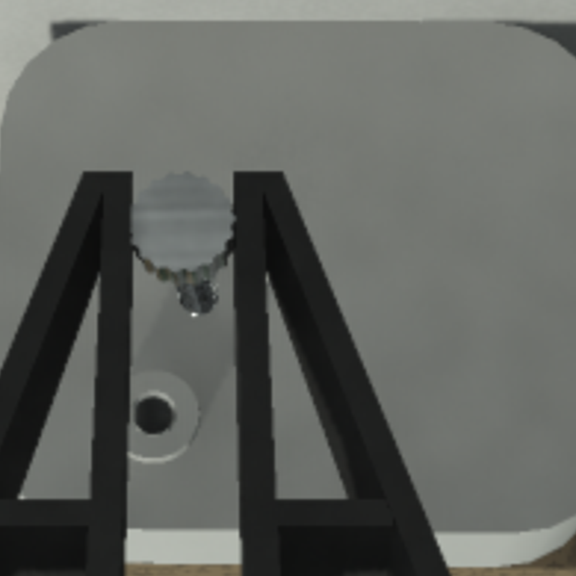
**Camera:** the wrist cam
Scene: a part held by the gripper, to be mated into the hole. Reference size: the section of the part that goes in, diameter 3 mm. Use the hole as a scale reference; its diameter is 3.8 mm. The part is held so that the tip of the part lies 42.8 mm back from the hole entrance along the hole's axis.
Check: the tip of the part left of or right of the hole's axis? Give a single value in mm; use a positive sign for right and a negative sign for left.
+5

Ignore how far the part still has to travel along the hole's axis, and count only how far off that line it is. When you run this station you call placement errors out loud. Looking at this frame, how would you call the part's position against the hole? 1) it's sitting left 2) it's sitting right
2

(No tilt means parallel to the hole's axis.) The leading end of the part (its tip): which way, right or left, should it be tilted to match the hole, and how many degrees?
Left, 3°

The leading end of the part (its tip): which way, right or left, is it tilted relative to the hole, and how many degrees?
Right, 3°

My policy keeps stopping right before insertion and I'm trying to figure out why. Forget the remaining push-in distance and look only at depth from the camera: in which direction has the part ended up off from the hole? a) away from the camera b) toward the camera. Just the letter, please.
b

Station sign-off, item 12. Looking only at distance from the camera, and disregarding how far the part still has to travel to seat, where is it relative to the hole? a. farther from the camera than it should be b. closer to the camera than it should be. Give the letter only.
b

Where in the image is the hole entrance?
(153, 414)

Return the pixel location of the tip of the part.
(199, 297)

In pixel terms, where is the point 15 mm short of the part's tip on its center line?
(183, 230)

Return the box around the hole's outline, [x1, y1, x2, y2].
[133, 395, 172, 432]

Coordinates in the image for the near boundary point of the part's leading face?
(201, 316)

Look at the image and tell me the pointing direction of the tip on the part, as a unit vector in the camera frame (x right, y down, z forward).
[0.08, 0.37, 0.93]

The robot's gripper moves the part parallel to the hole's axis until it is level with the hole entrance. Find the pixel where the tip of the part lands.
(210, 448)

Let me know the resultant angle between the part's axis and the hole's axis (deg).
3 degrees
